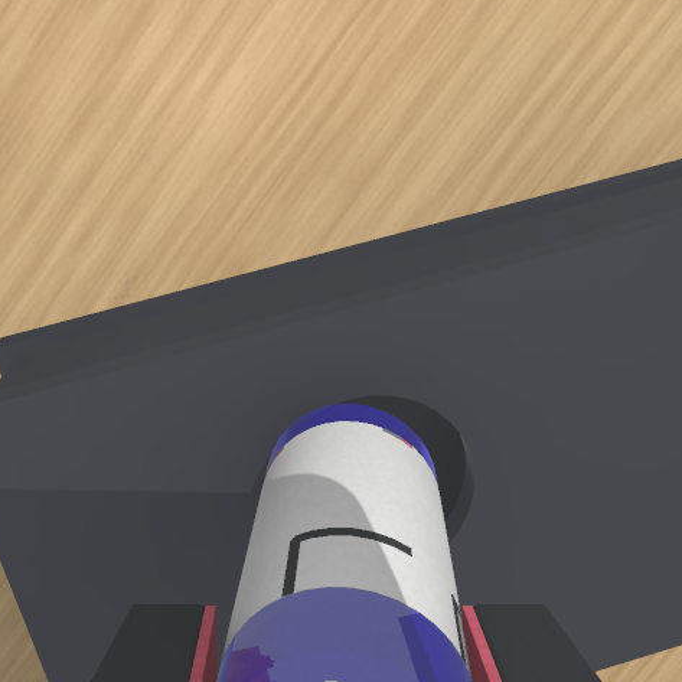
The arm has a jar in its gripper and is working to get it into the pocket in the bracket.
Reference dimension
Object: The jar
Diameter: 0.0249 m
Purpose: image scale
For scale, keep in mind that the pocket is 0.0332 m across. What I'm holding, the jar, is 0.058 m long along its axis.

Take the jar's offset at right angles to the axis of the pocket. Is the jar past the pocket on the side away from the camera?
No

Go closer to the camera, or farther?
Farther.

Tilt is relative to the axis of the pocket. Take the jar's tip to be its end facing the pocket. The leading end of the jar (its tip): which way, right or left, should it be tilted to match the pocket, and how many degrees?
Left, 10°

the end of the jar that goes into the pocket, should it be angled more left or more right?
left

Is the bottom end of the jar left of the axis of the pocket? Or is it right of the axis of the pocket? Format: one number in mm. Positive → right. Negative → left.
-2.1

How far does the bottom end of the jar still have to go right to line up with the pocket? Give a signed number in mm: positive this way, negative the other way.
+2.1

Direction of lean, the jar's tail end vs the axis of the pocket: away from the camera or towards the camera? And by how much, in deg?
7° towards

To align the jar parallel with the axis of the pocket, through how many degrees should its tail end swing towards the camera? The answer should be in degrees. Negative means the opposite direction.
-7
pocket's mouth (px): (371, 492)
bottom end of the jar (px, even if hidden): (351, 475)
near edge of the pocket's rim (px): (343, 401)
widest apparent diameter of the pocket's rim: 214 px
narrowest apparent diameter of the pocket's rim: 183 px
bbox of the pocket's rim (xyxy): [265, 396, 474, 584]
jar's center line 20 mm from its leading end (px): (348, 573)
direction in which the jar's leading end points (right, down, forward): [0.09, -0.15, 0.99]
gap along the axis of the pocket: 2.3 mm
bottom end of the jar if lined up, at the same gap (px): (374, 503)
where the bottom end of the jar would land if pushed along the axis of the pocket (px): (348, 465)
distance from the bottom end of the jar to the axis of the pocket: 6.3 mm
